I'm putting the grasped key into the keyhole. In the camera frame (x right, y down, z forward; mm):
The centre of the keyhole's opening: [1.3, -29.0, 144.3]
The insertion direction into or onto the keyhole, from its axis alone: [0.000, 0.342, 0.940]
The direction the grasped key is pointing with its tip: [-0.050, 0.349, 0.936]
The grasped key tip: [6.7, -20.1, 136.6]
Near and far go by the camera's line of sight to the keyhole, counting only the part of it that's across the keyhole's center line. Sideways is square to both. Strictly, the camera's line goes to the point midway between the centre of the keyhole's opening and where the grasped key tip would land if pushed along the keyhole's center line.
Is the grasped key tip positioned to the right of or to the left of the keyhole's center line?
Right
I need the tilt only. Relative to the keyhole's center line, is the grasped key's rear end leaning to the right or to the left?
Right
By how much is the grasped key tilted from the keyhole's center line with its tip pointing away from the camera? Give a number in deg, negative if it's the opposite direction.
-1
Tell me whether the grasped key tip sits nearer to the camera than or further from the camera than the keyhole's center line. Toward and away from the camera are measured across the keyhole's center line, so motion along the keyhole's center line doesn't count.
Nearer
